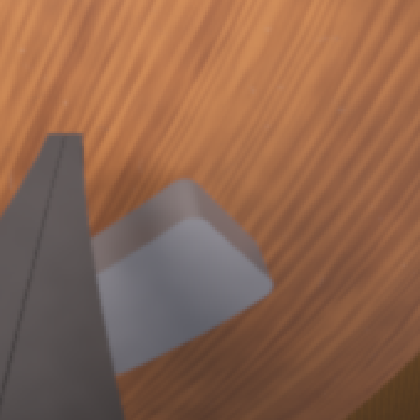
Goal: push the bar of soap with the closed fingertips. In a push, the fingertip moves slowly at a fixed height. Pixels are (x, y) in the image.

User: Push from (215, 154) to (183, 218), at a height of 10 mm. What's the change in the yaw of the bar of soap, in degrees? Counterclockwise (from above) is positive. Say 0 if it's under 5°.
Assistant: 0
